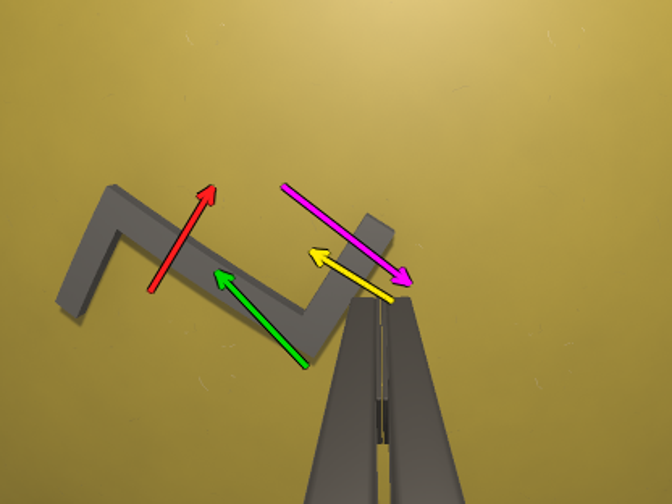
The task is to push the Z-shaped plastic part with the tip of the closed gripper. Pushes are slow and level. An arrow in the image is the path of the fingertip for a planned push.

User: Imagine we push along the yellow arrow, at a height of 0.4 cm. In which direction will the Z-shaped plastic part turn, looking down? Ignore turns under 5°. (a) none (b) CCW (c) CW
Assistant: b
